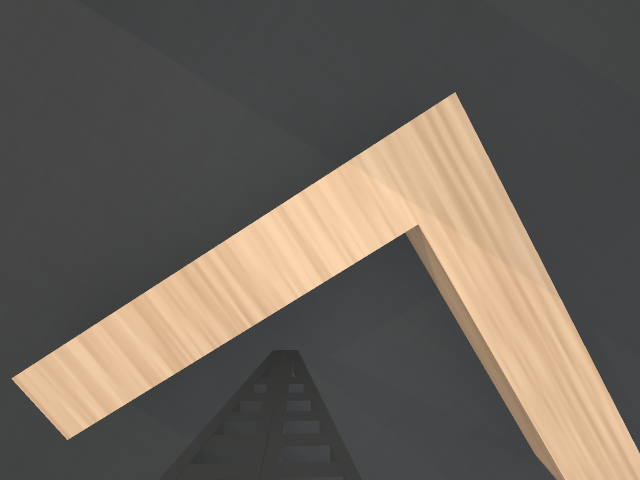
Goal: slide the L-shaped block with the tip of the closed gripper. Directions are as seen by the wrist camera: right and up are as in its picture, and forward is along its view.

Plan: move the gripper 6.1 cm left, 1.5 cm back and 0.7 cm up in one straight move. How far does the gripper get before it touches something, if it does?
About 2.1 cm

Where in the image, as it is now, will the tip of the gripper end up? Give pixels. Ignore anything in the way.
(63, 353)

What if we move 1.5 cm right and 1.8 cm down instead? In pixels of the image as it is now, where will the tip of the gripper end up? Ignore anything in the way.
(328, 407)

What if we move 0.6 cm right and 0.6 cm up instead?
(302, 336)

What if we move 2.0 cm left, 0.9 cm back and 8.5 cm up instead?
(215, 90)
